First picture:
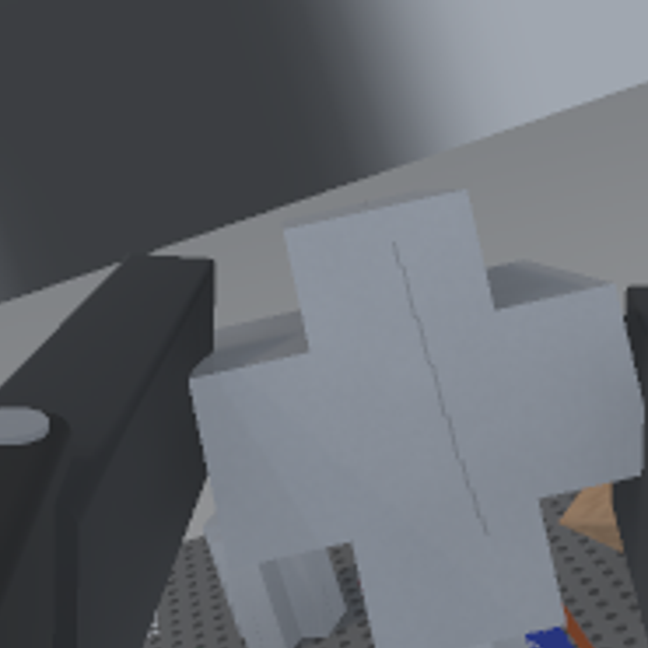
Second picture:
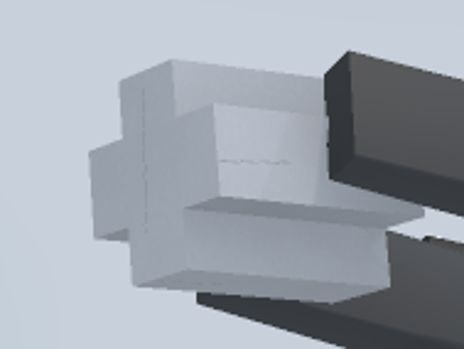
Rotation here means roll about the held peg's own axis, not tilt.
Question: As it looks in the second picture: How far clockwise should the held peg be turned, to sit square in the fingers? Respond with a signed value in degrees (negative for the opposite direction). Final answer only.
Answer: -16
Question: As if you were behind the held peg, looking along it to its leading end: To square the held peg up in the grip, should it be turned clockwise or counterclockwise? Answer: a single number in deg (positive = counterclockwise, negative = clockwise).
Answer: -16
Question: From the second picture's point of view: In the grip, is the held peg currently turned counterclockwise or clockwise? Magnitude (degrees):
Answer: 16° clockwise
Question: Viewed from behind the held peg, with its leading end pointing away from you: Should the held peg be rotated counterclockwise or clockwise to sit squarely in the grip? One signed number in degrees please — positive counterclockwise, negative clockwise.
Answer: -16
